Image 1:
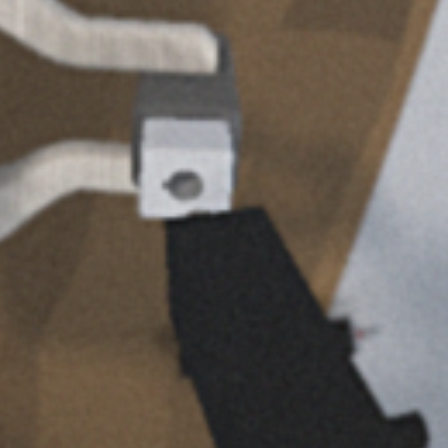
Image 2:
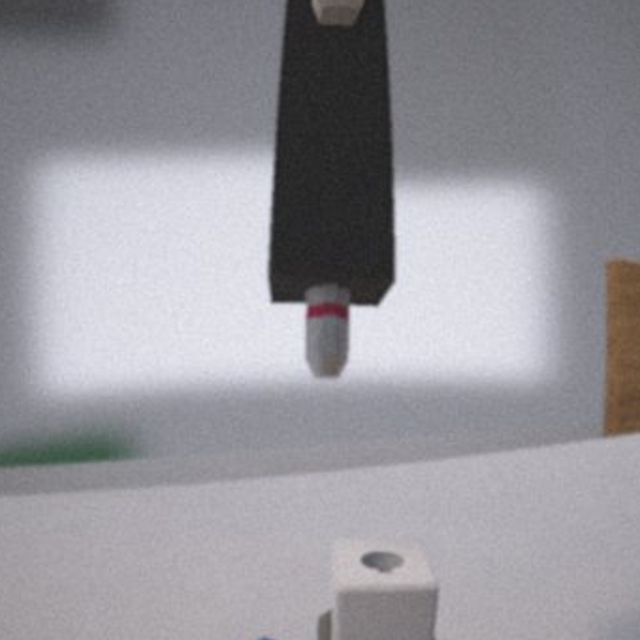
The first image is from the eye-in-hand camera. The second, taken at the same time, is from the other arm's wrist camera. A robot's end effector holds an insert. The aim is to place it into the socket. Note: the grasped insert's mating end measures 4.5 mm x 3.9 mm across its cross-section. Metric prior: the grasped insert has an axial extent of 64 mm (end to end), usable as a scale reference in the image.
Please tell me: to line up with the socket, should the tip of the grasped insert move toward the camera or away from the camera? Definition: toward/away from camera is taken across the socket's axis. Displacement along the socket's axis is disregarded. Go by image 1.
Away

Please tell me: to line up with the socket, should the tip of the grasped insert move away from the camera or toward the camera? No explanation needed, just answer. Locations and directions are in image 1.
Away

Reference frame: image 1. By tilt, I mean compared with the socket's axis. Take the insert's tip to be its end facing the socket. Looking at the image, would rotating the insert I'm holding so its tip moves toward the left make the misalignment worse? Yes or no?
Yes

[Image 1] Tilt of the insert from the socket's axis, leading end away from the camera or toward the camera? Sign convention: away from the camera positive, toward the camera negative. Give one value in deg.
-2

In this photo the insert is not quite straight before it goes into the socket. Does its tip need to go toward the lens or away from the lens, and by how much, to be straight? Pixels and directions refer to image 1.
Away from the lens, 2°

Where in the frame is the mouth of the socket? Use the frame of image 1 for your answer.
[185, 186]

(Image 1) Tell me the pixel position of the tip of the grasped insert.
[196, 218]

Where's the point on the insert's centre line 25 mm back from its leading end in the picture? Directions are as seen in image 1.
[270, 385]

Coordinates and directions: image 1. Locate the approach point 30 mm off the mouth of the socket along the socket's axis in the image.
[185, 344]

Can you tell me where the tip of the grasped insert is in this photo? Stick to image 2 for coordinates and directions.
[326, 377]

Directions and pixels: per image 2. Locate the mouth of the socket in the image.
[382, 560]

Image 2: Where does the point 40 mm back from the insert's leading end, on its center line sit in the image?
[332, 27]

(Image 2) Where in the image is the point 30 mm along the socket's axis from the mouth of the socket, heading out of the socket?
[388, 223]

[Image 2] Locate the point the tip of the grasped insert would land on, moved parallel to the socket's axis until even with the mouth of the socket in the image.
[325, 556]

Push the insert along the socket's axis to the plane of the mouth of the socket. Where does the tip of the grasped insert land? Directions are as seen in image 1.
[195, 145]
